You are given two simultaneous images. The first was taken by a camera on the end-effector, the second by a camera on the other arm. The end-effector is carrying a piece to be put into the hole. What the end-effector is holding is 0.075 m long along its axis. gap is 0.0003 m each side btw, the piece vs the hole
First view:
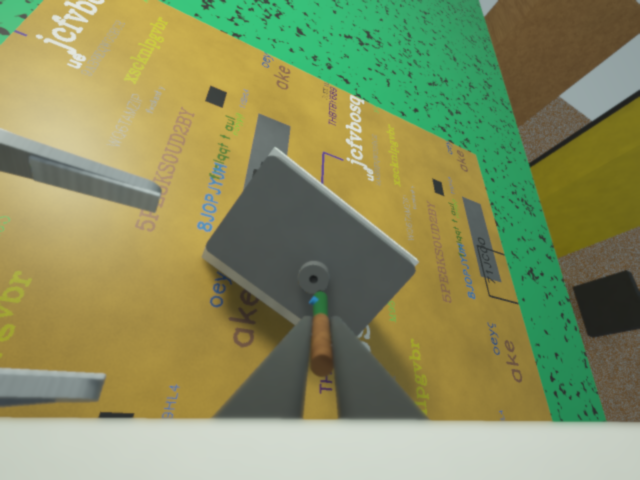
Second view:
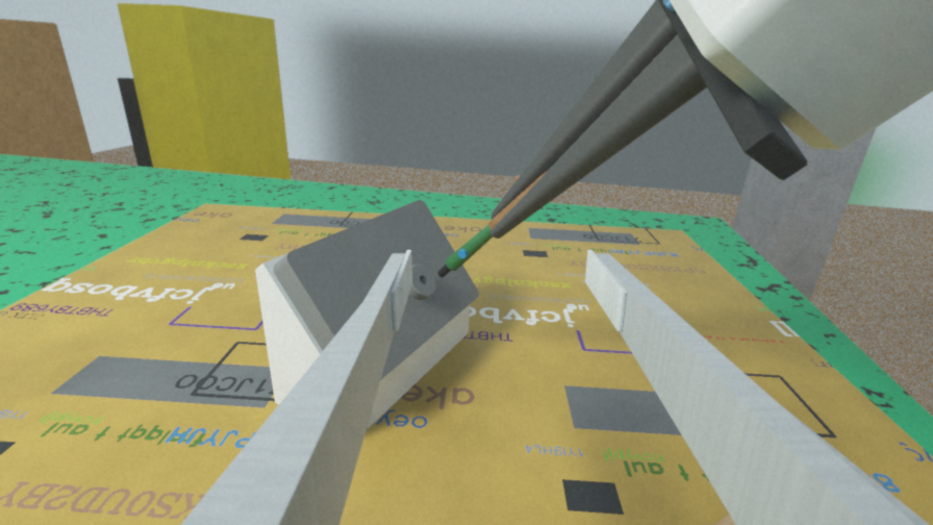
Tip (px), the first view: (320, 293)
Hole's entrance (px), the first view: (313, 279)
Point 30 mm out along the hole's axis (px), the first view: (308, 304)
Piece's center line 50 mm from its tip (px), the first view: (321, 331)
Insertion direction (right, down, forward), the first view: [0.05, -0.24, 0.97]
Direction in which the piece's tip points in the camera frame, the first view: [-0.02, -0.10, 1.00]
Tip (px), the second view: (440, 274)
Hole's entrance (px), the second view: (423, 279)
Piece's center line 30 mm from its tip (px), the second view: (479, 240)
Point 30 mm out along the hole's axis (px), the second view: (467, 254)
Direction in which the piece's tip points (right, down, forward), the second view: [-0.60, 0.51, 0.61]
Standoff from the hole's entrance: 5.9 mm
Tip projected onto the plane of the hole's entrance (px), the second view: (432, 278)
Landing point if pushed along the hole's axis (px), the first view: (320, 289)
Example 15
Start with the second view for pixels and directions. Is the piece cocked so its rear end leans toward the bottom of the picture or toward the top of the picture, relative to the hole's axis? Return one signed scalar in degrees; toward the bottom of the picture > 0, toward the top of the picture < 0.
-9
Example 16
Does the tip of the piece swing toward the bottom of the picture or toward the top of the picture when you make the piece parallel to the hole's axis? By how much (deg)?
Up, 9°
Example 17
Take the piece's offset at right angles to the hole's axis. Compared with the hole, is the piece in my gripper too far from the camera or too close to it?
It's too far from the camera.
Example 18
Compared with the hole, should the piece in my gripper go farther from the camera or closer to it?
It should go closer to the camera.
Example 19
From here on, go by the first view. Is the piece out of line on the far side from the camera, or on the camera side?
On the far side from the camera, 4.8 mm.
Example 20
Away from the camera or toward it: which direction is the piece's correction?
Toward the camera.
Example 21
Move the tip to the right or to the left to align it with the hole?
Left
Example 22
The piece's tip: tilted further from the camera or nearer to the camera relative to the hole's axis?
Further
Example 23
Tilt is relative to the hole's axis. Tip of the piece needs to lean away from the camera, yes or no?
No
